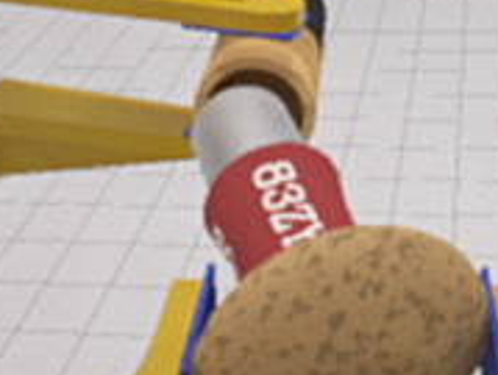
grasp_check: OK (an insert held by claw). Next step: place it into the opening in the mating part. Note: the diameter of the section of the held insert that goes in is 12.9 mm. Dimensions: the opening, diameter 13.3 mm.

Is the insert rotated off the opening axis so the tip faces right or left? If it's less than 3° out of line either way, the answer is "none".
left
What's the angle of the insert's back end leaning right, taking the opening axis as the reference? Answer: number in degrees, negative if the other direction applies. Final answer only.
22
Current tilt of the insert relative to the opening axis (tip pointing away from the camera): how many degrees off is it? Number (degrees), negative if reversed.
-1
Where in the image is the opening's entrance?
(254, 113)
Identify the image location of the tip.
(239, 127)
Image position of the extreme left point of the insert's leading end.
(193, 125)
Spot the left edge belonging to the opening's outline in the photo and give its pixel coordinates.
(205, 101)
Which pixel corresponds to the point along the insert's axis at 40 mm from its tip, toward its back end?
(343, 351)
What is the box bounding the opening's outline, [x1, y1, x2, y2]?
[205, 68, 304, 157]
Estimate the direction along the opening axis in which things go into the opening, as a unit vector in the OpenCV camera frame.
[0.00, -0.43, 0.90]
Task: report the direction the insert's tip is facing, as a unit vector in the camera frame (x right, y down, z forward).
[-0.35, -0.50, 0.80]
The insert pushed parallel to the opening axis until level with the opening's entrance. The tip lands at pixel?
(243, 113)
